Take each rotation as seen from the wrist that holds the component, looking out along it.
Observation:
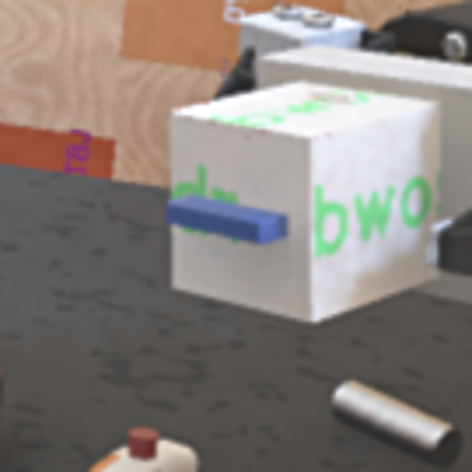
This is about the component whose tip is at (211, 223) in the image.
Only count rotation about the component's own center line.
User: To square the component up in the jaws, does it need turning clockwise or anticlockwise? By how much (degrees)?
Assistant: anticlockwise, 5.5°
